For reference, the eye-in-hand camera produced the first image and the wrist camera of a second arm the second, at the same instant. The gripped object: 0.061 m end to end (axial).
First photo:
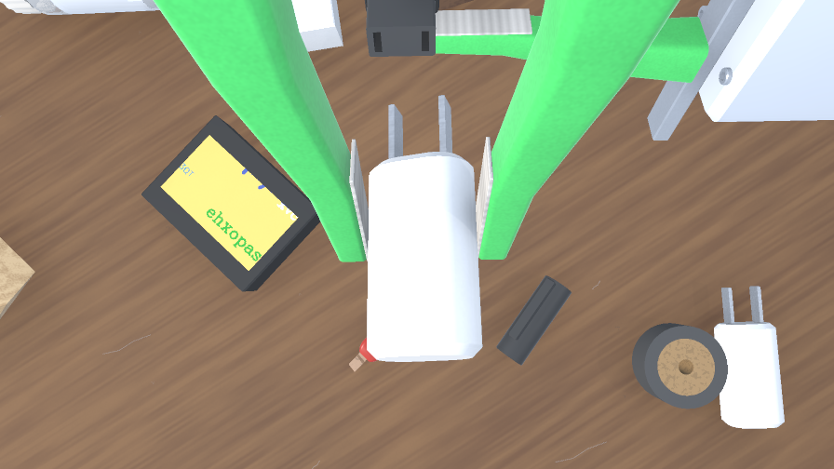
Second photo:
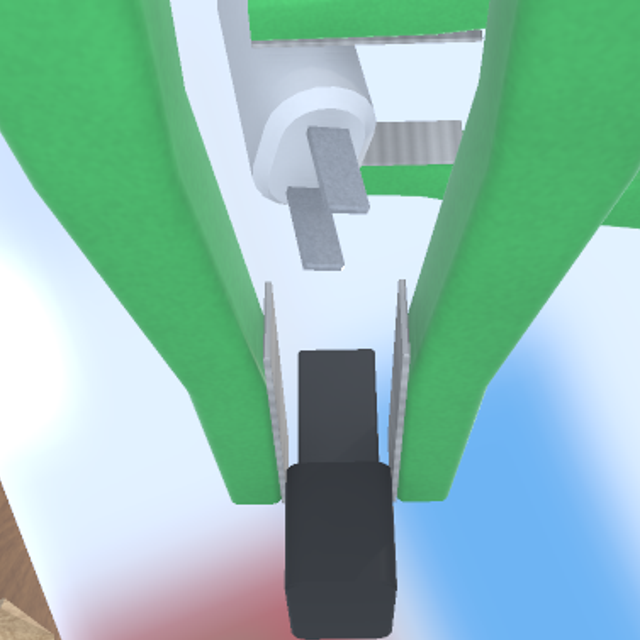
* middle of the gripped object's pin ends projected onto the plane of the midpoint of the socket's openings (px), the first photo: (418, 40)
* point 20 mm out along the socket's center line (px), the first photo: (401, 99)
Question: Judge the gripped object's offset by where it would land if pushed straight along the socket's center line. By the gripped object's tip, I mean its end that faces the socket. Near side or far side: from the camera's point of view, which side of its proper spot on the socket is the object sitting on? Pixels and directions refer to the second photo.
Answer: Near side
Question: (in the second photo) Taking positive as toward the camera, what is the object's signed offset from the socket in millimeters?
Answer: +5 mm
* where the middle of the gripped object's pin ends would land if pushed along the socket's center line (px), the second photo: (338, 367)
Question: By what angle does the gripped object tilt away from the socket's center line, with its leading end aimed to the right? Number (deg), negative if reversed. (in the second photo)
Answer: 10
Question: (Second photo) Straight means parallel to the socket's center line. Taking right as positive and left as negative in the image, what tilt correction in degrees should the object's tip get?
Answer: -10°
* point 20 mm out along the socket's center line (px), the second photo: (334, 272)
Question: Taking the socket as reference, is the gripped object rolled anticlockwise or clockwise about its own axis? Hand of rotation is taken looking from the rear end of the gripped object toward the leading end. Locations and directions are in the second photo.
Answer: anticlockwise
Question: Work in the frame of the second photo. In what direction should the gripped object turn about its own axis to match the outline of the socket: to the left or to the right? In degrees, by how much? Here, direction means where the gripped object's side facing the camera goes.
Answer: 17 deg left
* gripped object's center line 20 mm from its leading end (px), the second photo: (311, 143)
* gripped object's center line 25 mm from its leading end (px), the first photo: (421, 199)
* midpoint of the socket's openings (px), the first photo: (401, 41)
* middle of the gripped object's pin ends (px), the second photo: (336, 241)
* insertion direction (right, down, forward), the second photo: [0.00, 0.87, -0.49]
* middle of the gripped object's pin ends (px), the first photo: (419, 105)
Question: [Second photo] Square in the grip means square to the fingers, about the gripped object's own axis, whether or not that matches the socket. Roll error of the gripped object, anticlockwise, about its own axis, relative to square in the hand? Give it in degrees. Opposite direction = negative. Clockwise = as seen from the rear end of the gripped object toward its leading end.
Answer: 17
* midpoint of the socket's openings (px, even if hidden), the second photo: (337, 385)
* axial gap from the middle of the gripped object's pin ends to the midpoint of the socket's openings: 22 mm
